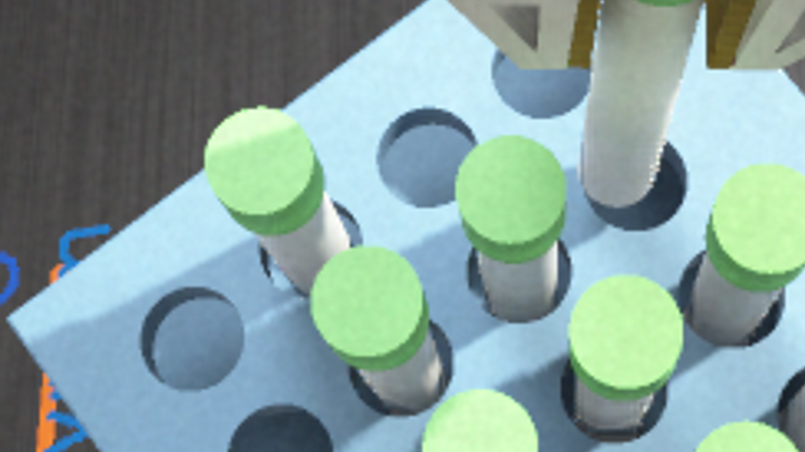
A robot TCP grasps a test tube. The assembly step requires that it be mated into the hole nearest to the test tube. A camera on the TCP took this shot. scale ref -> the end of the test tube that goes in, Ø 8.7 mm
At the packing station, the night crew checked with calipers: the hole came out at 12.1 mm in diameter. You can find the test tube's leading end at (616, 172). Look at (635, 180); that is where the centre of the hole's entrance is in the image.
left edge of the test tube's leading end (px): (581, 172)
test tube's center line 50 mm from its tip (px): (648, 16)
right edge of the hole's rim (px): (687, 179)
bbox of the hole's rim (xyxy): [583, 129, 687, 231]
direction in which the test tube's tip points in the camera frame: [0.03, 0.33, 0.94]
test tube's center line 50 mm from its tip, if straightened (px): (631, 42)
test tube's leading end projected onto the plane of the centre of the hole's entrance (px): (614, 182)

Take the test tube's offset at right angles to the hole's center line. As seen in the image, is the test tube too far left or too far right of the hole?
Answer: Too far left

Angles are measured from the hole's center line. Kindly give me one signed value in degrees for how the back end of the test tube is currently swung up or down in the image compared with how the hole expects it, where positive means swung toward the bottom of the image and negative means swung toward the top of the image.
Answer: -3°

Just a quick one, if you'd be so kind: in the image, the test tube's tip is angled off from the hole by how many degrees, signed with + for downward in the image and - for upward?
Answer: +3°

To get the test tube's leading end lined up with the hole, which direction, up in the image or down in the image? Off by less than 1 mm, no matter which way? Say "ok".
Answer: ok

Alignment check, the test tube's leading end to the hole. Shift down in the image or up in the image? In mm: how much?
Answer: up, 0.3 mm

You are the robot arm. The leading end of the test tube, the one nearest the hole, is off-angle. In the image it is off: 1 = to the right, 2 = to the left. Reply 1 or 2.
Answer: 2
